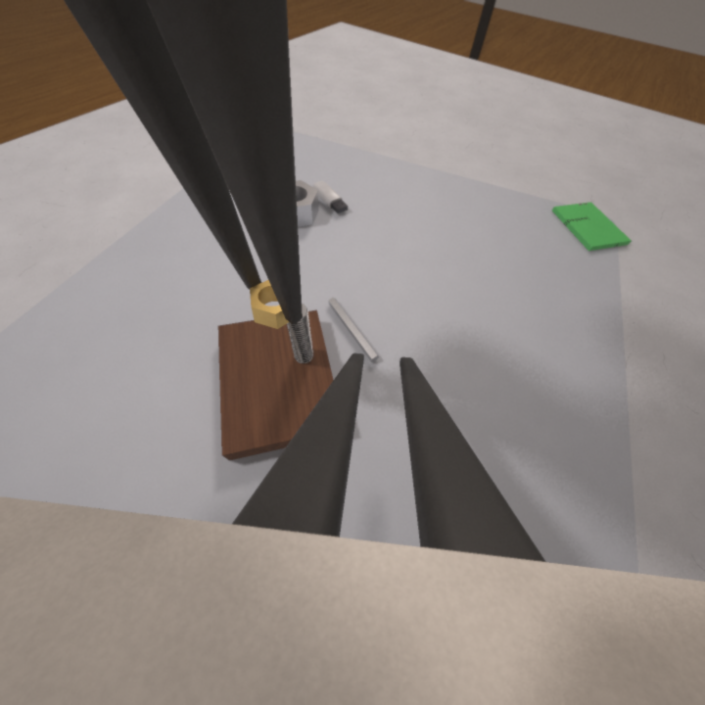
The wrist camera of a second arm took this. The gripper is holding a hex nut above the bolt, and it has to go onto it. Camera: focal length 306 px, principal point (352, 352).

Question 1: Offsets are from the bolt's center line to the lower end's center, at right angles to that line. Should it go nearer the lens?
No

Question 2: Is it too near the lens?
Yes

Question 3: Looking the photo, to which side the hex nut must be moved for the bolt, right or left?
Right

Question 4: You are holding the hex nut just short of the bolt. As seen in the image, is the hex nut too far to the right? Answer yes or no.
No

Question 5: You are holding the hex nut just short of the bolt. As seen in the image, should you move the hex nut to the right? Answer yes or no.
Yes

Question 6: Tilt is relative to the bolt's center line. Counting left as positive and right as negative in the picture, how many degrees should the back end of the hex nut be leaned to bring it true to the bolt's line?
5°
